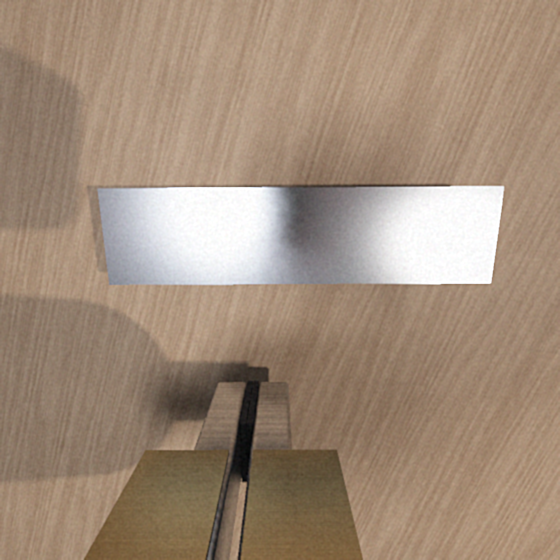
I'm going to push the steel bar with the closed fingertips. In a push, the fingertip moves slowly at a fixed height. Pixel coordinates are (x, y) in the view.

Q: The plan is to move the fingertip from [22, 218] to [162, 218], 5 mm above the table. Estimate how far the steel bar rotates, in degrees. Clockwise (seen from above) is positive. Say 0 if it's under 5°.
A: 0
